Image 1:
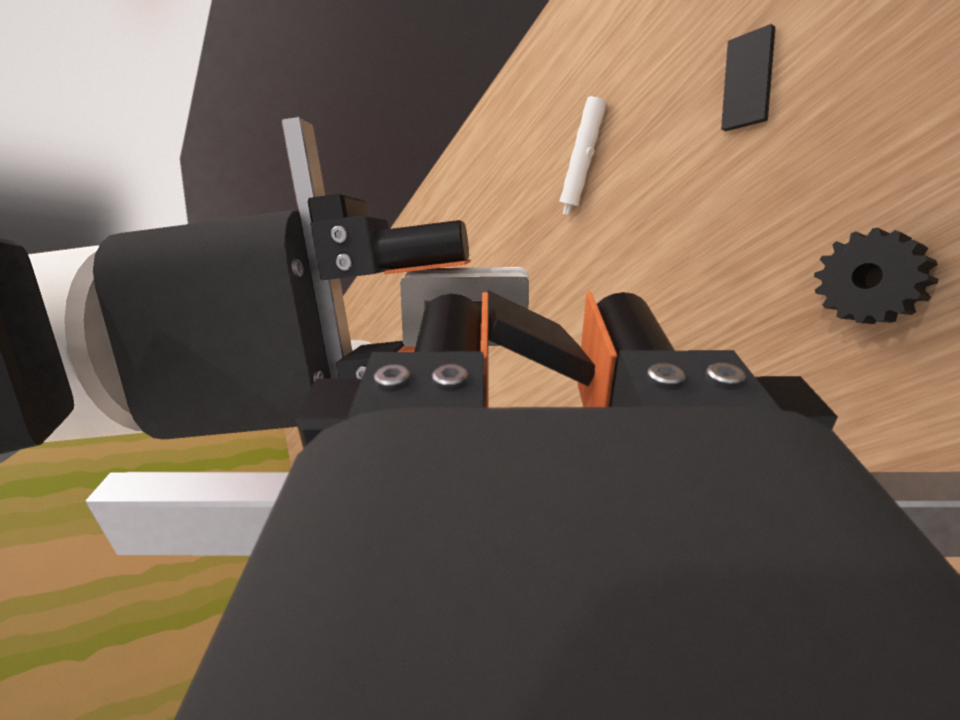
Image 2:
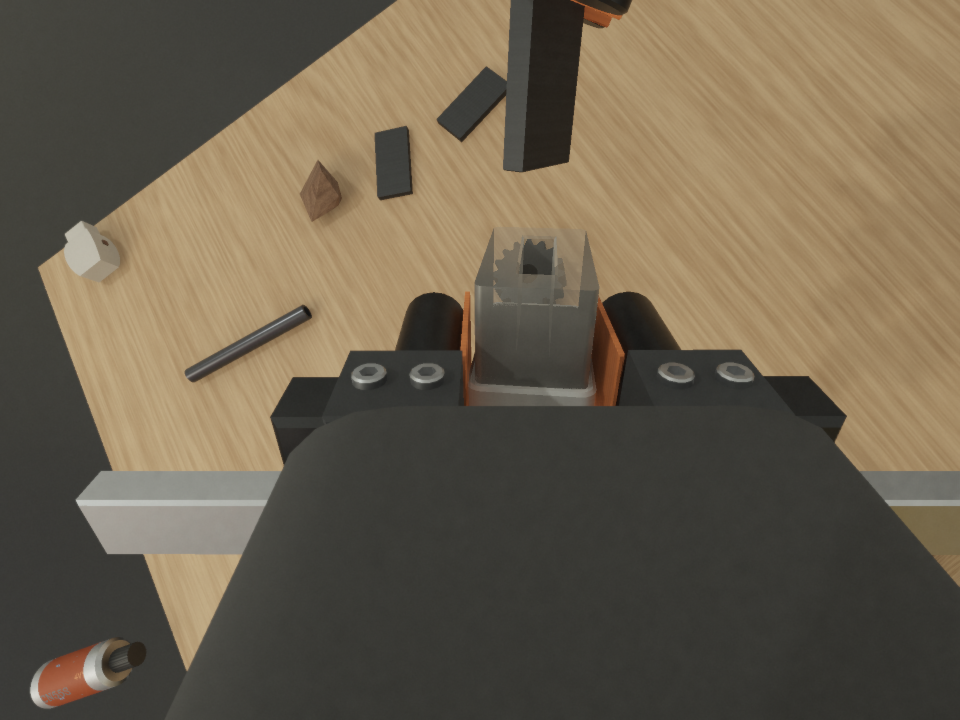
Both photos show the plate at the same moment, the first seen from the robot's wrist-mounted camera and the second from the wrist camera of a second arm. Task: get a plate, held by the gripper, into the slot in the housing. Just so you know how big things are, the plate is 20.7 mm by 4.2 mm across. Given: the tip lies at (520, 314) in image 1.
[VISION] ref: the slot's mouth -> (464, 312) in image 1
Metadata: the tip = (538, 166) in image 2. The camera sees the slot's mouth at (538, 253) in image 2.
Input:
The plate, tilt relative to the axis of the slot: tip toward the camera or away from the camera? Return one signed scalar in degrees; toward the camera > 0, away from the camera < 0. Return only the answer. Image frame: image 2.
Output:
1.5
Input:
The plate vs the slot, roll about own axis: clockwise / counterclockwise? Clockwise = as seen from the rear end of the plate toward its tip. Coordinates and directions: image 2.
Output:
clockwise
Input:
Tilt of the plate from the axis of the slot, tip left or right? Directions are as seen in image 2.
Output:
left
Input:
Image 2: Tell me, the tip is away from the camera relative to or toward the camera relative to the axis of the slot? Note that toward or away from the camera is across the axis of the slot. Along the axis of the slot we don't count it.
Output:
away
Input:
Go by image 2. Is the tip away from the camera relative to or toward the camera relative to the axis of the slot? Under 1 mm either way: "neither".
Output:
away
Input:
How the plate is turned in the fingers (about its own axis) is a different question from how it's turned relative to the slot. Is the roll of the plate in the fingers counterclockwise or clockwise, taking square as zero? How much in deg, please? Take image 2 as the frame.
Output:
clockwise, 26.3 deg
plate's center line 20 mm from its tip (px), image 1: (529, 328)
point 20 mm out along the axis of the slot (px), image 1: (462, 322)
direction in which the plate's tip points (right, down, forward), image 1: [-0.02, -0.25, 0.97]
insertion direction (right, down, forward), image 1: [0.01, -0.22, 0.98]
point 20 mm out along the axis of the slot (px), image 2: (544, 138)
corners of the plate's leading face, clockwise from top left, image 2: (502, 170), (551, 160), (568, 162), (522, 172)
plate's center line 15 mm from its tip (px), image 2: (544, 81)
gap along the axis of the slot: 13.2 mm
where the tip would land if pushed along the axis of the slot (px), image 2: (534, 231)
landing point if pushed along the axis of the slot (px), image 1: (517, 308)
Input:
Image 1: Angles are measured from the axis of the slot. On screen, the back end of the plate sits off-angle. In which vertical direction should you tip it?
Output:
Up
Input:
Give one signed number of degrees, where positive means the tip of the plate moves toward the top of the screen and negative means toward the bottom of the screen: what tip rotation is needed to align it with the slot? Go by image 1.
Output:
-1.5
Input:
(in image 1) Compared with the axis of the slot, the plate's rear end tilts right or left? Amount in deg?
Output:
right, 1.6 deg
